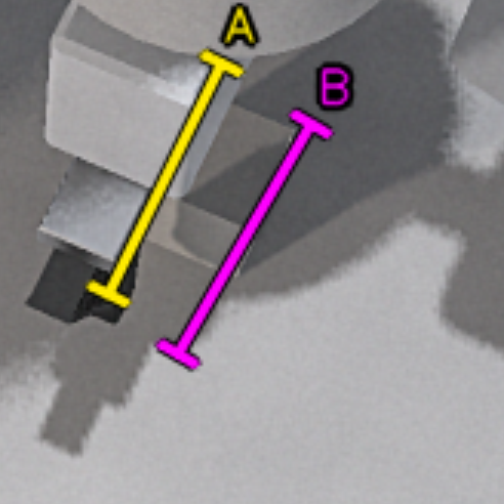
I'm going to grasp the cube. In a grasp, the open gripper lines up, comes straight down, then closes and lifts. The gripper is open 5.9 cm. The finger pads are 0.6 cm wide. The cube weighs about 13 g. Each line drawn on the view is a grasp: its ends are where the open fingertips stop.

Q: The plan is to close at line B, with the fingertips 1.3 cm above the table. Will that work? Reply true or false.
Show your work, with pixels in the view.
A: Open fingertips: (178, 353) and (311, 124)
Way in: clear.
The fingers overlap it by 1.1 cm from their tips.
Width at the pads: 2.4 cm
Once gripped, the pads press on it head-on.
Weight: about 13 g
Center of mass: (210, 181), 1.2 cm horizontally from the middle of where it's gripped
The pads can hold that.
Answer: true
